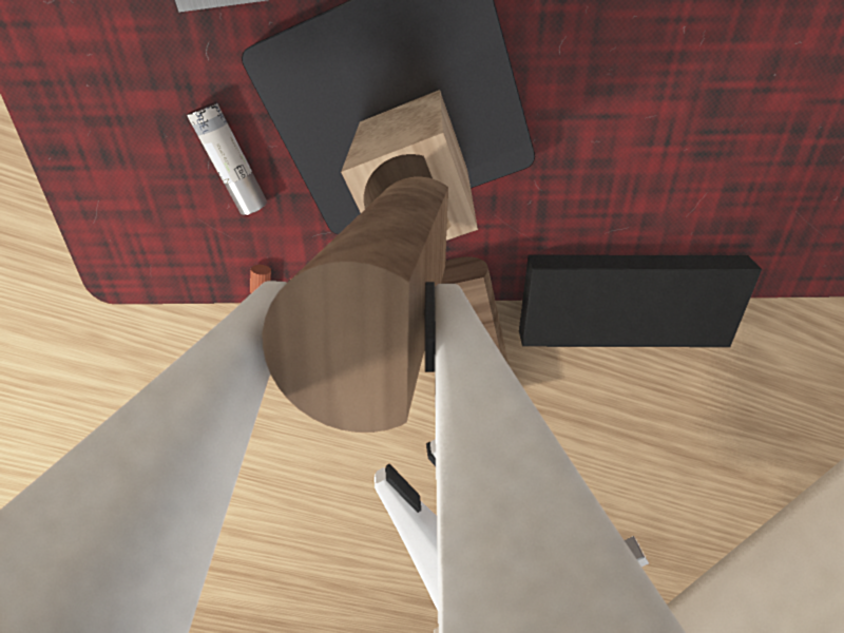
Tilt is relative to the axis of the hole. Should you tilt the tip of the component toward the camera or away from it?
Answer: toward
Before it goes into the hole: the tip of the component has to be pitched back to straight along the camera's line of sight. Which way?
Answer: Toward the lens
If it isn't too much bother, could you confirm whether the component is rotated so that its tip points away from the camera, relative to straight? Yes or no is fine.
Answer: Yes
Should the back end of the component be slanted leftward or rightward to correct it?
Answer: It should be slanted rightward.
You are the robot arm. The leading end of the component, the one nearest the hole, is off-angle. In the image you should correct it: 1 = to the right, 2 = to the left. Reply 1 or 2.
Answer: 2
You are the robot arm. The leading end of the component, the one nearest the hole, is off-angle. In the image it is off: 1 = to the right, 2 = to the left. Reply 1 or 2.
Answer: 1
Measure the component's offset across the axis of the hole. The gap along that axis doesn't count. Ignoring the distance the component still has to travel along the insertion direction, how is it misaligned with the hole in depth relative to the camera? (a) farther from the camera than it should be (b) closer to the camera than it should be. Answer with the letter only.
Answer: a
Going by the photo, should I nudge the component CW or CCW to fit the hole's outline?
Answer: Nudge it 22° CCW.
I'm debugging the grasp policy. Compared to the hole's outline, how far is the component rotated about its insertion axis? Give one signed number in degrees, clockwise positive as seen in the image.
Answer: 22°
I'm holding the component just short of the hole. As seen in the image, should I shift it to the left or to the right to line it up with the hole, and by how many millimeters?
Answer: To the left, 3.1 mm
